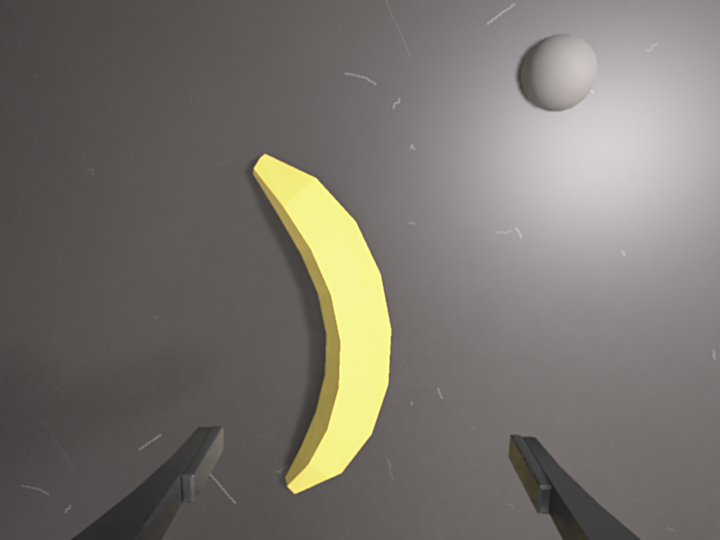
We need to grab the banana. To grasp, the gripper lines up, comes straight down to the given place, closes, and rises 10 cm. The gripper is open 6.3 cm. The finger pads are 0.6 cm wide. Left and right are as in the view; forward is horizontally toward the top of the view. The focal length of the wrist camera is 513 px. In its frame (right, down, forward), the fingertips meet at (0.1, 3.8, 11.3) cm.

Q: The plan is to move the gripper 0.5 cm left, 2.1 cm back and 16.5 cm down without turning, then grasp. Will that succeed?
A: Yes.
